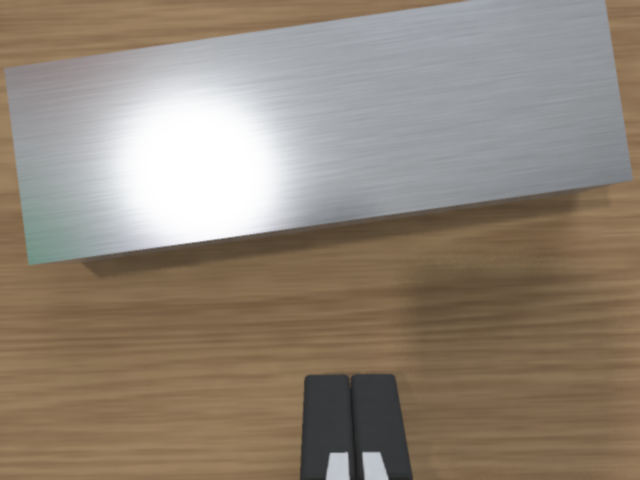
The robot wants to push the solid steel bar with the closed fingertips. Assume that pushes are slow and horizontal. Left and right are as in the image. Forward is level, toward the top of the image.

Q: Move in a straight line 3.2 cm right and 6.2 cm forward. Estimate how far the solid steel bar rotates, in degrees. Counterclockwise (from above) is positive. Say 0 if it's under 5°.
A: 20
